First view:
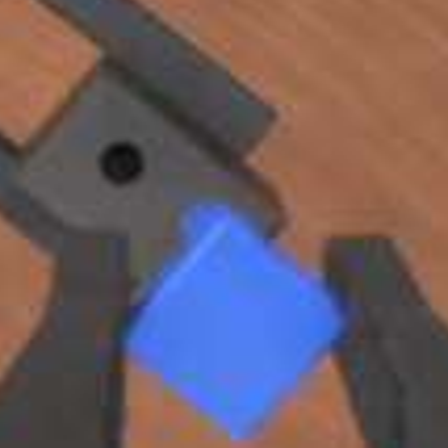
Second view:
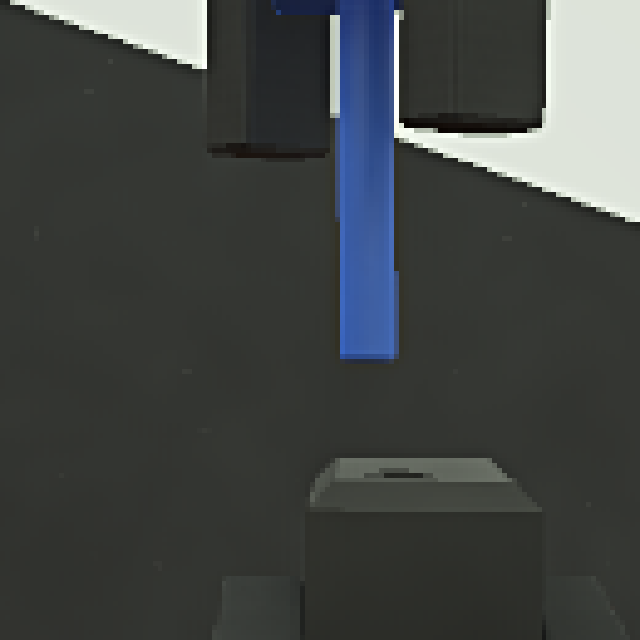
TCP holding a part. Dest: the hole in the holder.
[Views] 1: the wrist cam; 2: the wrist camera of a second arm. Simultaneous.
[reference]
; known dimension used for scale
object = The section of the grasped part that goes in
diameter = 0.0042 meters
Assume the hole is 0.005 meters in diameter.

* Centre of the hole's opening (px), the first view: [122, 164]
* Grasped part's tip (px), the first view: [204, 222]
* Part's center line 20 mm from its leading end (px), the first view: [221, 287]
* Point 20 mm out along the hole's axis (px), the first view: [121, 218]
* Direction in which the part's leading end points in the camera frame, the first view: [-0.05, -0.21, 0.98]
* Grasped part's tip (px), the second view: [367, 361]
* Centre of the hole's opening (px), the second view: [398, 473]
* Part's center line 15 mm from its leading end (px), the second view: [366, 159]
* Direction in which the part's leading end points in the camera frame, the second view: [0.01, 1.00, 0.07]
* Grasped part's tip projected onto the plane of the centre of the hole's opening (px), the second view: [366, 464]
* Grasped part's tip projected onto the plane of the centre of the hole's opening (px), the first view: [200, 201]
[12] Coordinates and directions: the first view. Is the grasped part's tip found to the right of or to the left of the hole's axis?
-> Right
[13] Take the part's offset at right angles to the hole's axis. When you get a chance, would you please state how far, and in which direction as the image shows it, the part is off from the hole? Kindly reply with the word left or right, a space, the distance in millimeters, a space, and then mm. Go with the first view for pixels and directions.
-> right 8.0 mm
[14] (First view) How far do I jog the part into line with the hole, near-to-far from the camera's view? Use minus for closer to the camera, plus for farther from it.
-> -5.0 mm
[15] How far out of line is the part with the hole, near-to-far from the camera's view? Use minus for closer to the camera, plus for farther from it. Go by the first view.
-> +5.0 mm
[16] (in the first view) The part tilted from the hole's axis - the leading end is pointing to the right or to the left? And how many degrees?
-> 1.4° left
